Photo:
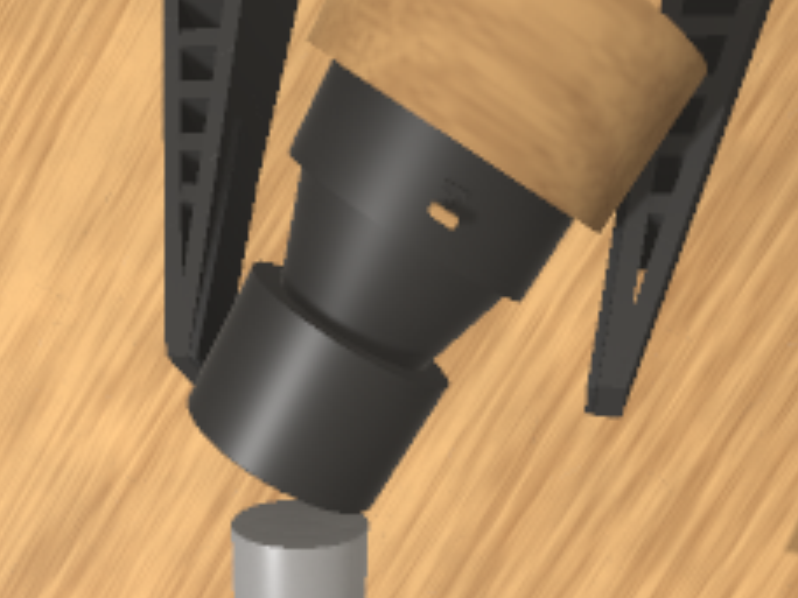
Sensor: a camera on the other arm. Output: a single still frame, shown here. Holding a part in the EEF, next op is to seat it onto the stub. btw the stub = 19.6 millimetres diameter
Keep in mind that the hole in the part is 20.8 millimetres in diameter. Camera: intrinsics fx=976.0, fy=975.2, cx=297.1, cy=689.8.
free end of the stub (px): [299, 522]
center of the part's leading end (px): [282, 451]
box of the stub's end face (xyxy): [231, 499, 368, 548]
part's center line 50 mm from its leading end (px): [477, 102]
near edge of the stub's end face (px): [300, 549]
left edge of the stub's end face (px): [231, 522]
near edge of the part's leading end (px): [278, 491]
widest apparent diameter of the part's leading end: 213 px
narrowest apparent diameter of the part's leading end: 68 px
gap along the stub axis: 7.5 mm
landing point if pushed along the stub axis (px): [282, 500]

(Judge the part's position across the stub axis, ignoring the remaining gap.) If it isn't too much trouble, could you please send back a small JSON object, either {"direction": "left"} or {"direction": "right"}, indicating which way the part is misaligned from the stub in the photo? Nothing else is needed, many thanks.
{"direction": "left"}

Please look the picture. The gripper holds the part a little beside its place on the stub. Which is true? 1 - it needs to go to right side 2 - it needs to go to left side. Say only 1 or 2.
1

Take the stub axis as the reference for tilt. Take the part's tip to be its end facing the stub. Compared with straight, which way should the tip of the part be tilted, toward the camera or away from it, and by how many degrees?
Toward the camera, 4°

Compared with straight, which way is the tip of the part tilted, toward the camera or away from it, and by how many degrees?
Away from the camera, 4°

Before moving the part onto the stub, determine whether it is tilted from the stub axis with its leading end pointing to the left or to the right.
left

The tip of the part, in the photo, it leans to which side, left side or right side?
left

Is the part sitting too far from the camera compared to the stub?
Yes

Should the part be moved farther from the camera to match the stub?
No
